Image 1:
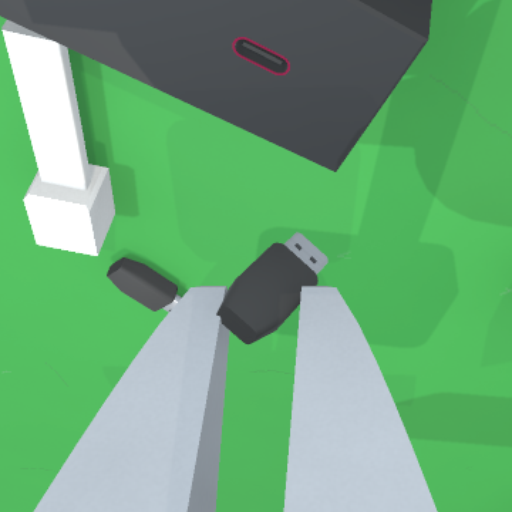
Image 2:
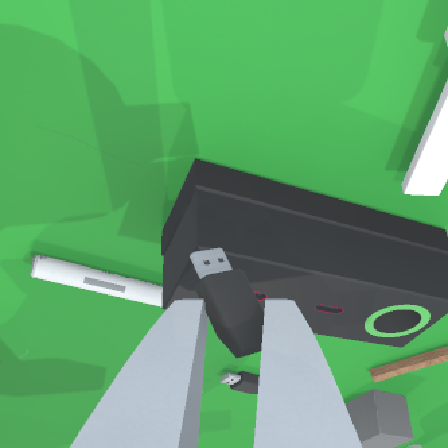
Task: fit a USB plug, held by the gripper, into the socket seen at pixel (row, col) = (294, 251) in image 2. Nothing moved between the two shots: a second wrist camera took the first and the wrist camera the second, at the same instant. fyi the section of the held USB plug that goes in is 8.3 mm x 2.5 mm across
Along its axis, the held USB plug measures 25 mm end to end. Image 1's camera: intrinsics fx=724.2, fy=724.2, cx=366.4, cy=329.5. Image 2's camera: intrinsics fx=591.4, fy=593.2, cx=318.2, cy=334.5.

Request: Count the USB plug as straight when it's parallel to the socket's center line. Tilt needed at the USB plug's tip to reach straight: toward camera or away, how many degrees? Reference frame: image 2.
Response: Away, 11.0°
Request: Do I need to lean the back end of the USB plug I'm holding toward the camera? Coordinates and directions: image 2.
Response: Yes.
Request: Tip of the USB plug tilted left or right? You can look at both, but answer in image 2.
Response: Left
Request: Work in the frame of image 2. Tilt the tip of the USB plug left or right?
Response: Right
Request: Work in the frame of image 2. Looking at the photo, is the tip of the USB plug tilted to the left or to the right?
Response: To the left.
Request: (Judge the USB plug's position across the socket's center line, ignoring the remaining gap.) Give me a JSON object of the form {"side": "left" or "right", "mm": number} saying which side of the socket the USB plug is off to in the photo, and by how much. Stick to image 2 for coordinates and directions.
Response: {"side": "left", "mm": 10.9}
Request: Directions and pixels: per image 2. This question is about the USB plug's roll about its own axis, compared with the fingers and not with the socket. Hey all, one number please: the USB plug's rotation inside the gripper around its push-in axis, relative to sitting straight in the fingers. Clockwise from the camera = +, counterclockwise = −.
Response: 34.1°
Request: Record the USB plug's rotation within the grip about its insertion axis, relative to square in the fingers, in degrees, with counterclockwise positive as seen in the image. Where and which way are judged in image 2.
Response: -34.1°
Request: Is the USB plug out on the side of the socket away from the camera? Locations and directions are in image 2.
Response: No
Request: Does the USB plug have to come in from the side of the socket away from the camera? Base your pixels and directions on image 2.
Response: No
